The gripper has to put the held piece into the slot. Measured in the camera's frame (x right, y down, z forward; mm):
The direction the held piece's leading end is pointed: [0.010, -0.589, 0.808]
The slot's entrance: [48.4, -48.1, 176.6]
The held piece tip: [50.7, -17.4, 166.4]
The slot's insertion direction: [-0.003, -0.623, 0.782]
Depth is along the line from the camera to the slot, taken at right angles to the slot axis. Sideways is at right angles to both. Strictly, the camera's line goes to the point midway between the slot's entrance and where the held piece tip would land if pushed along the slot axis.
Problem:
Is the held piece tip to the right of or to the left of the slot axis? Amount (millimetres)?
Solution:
left, 7.5 mm
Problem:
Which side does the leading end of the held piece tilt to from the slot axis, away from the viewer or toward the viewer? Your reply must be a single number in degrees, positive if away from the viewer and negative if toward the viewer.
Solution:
2
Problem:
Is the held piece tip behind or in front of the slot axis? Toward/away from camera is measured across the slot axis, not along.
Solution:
behind
